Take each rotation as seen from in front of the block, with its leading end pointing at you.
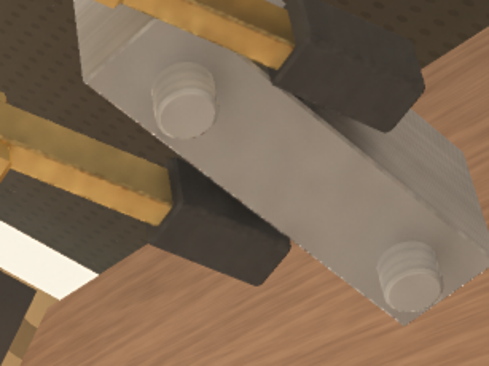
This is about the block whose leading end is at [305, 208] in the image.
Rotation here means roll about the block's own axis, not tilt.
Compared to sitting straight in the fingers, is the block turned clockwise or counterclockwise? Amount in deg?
Clockwise, 15°
